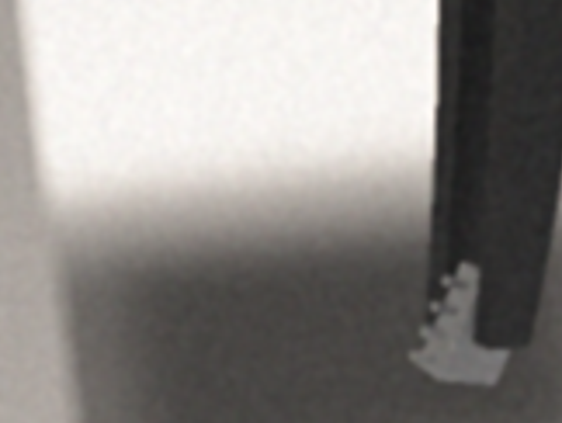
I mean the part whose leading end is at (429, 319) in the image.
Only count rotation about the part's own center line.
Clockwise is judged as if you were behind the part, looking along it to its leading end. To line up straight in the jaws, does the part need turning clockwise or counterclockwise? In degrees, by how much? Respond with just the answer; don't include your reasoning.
Clockwise, 13°

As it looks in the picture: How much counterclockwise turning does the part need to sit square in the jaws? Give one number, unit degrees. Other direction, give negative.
13

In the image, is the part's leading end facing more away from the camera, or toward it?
Toward

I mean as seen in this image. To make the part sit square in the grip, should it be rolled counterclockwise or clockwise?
Counterclockwise
